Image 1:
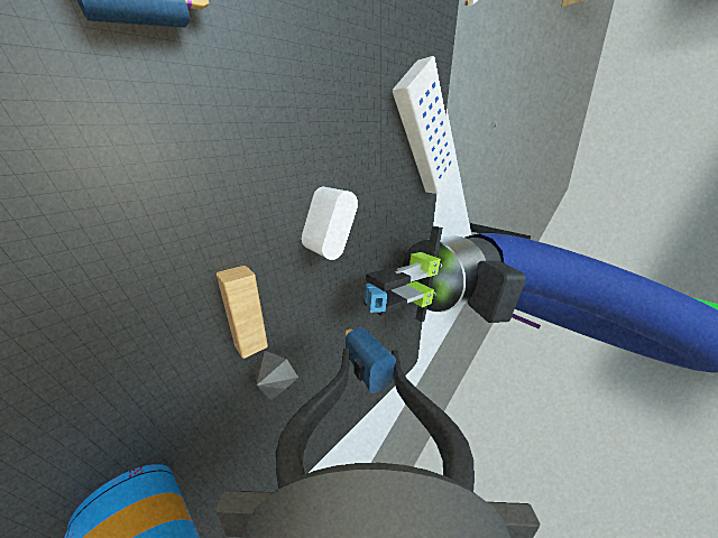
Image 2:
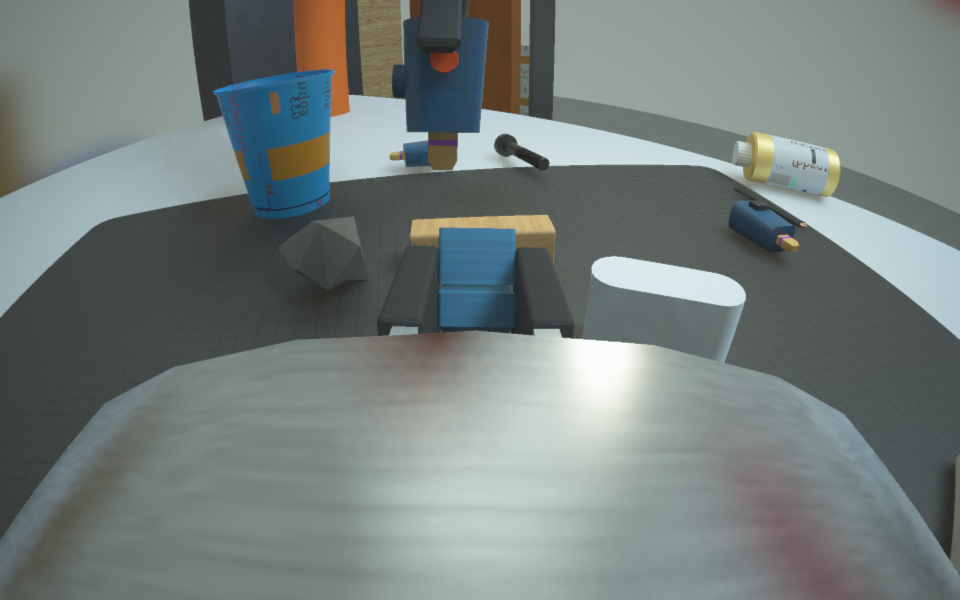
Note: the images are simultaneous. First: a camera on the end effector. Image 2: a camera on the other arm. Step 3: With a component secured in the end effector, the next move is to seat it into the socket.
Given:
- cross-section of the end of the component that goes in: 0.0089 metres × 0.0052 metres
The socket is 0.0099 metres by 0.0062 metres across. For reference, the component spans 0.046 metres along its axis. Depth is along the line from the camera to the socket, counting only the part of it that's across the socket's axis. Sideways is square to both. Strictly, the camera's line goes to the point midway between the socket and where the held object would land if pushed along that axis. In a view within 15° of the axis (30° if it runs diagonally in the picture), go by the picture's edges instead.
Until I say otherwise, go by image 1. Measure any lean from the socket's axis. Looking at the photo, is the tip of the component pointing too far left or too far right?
It's pointing too far left.
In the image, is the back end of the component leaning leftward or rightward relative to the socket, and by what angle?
Rightward, 16°
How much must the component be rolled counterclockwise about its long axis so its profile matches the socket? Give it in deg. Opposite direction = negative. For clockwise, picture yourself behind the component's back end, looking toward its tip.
-3
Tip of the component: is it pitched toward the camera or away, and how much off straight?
Toward, 7°
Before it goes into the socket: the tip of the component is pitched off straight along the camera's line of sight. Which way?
Toward the lens
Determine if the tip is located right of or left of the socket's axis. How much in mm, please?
Left, 32 mm
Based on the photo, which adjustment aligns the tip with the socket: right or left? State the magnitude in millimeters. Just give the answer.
Right, 32 mm
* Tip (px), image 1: (348, 332)
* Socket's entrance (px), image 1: (378, 303)
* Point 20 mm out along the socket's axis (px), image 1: (386, 316)
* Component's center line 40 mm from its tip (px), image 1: (377, 368)
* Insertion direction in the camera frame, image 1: [-0.22, -0.37, 0.90]
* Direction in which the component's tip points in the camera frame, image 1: [-0.50, -0.34, 0.80]
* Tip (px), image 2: (442, 170)
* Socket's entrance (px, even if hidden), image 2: (477, 231)
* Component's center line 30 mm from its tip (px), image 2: (444, 73)
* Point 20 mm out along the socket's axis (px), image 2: (478, 150)
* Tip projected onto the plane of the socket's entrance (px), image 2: (441, 241)
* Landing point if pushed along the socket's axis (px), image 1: (343, 316)
